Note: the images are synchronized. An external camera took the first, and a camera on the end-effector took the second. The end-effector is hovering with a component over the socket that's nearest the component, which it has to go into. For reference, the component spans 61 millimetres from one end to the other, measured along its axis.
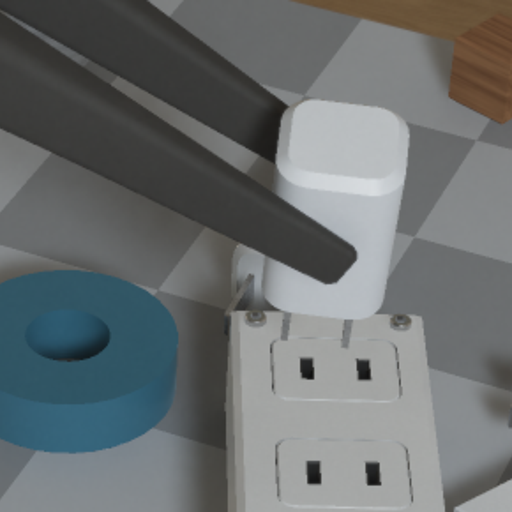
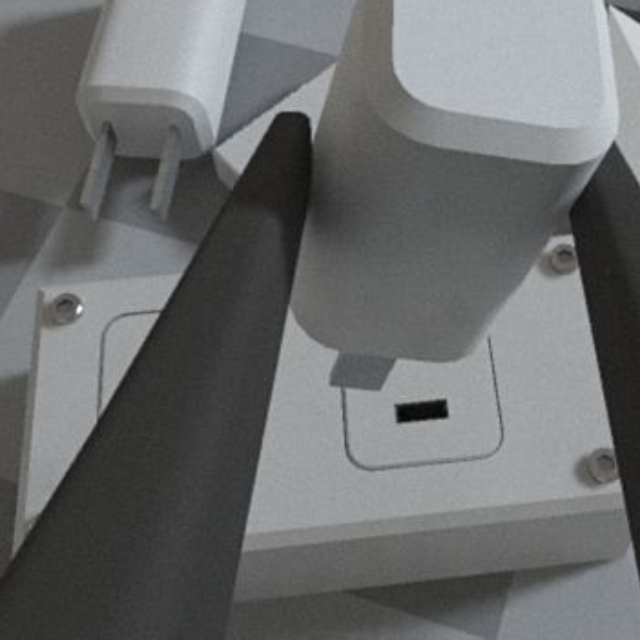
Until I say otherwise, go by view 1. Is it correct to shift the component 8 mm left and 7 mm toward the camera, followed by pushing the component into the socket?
No. That move goes the wrong way. Swing the component's rear end 2 degrees left and 15 degrees away from the camera, pivoting on its leading end. Turn it 6 degrees counterclockwise, as seen from its rear end. Move the component 8 mm right and 7 mm toward the camera. Then push it straight in.
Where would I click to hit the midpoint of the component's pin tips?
(315, 333)
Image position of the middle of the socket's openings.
(343, 473)
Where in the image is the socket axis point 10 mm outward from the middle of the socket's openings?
(346, 437)
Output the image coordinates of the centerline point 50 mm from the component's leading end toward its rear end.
(338, 176)
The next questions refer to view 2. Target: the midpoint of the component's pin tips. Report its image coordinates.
(356, 336)
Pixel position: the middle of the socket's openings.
(417, 370)
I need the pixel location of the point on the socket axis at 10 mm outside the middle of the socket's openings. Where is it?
(416, 343)
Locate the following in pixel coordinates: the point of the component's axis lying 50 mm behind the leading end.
(464, 98)
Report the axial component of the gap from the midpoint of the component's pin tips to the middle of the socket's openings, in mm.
31 mm
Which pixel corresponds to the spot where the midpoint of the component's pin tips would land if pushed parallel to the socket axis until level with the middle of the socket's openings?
(367, 425)
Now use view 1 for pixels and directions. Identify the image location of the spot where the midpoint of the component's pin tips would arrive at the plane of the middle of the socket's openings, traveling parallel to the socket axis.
(306, 448)
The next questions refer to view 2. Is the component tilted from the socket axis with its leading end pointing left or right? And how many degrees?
Left, 15 degrees
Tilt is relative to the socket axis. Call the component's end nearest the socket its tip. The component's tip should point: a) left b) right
b
